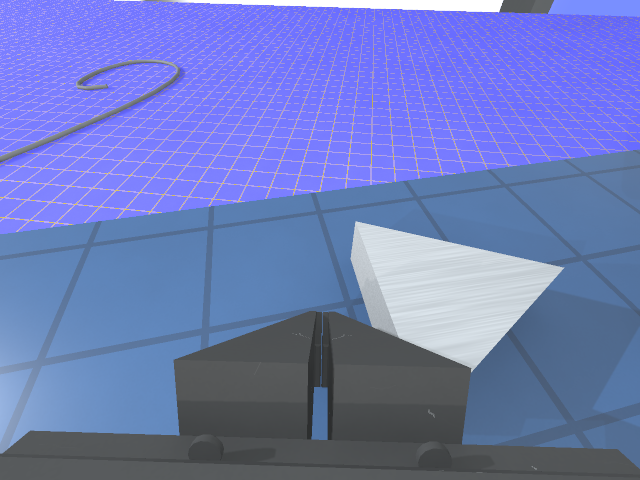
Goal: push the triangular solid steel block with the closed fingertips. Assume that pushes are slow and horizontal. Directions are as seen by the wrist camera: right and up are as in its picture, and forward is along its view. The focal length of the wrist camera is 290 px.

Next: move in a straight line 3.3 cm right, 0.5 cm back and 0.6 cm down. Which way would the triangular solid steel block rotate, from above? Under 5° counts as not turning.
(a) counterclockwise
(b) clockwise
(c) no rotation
a
